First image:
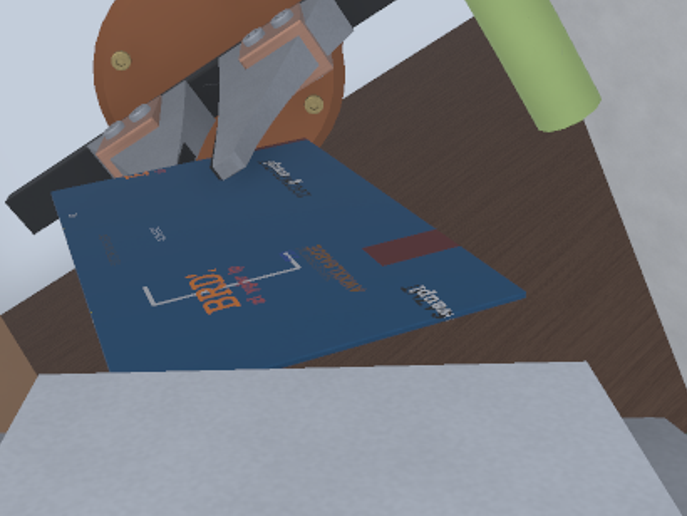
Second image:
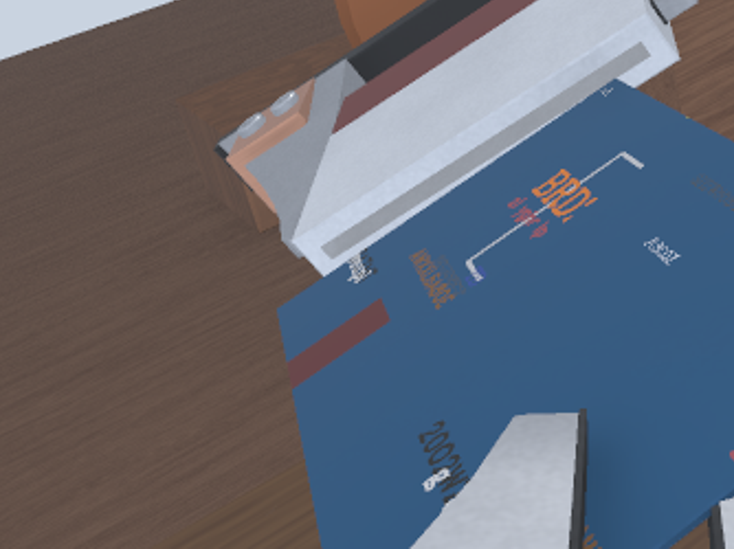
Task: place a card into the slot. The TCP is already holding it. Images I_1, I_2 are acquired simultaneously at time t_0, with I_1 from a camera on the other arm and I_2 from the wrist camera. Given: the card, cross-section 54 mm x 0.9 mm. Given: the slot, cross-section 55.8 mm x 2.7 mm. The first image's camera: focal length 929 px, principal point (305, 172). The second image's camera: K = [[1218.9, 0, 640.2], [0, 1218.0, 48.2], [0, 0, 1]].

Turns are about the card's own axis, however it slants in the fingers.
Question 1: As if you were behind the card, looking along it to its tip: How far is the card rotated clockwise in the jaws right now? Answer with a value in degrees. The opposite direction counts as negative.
-29

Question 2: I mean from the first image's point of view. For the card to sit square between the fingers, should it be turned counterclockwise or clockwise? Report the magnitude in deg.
Counterclockwise, 29 degrees

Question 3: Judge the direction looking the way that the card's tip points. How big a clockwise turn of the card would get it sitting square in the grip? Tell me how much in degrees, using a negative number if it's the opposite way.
29

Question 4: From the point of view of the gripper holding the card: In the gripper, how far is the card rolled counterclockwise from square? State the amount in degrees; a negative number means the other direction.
29

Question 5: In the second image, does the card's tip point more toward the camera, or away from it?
Away
